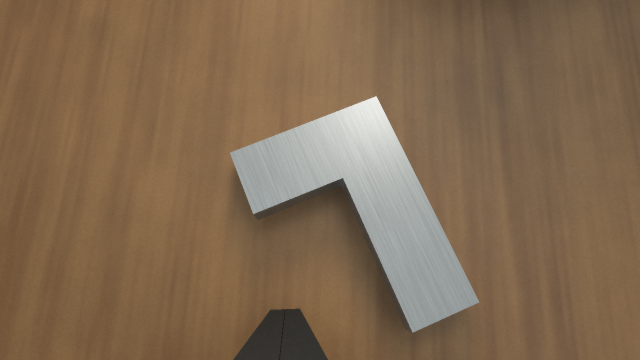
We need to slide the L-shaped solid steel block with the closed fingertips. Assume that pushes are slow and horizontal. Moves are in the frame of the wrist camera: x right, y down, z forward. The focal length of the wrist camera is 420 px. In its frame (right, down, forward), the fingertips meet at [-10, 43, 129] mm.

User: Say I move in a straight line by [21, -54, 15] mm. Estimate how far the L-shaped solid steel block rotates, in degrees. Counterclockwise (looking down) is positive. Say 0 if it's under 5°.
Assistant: -15

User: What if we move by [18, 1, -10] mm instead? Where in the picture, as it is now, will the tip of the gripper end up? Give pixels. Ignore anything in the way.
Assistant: [345, 335]

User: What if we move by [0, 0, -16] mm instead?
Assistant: [281, 339]

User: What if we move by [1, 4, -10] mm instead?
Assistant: [286, 345]
